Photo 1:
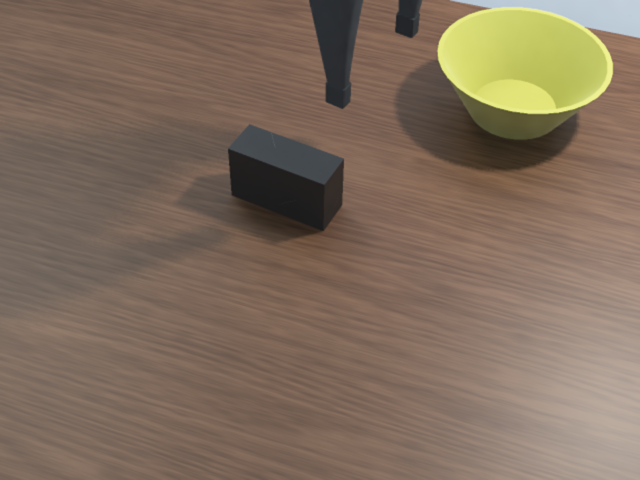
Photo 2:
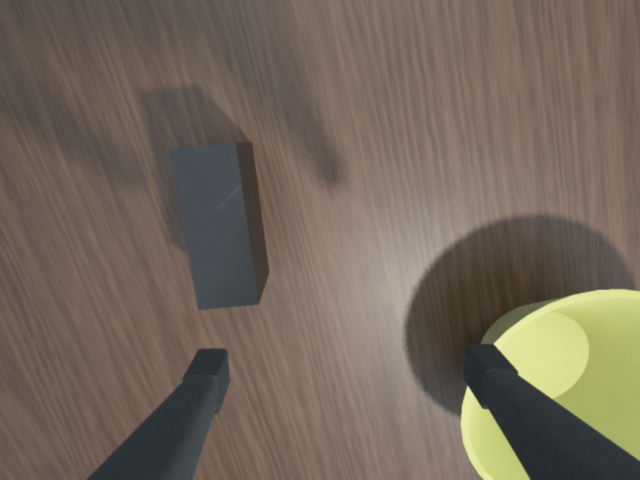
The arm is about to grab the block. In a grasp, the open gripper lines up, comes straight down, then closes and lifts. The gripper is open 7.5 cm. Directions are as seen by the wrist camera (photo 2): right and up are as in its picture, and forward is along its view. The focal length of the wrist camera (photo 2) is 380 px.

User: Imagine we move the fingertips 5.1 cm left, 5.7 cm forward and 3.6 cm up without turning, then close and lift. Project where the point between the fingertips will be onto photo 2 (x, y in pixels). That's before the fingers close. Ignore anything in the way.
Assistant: [229, 247]

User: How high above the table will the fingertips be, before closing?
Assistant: 2.9 cm

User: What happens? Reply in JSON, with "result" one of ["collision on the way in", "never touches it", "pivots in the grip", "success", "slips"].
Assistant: {"result": "success"}

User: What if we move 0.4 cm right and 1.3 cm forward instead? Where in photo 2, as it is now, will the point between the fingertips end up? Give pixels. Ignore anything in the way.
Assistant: [355, 352]

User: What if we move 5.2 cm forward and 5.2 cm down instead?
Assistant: [338, 440]

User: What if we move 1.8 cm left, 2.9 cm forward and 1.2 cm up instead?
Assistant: [296, 309]

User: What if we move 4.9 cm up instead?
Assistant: [347, 210]

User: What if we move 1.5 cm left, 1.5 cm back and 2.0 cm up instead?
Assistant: [297, 311]

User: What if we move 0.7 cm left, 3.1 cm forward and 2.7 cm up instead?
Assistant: [323, 271]

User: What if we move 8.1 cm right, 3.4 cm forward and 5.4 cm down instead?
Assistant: [538, 468]
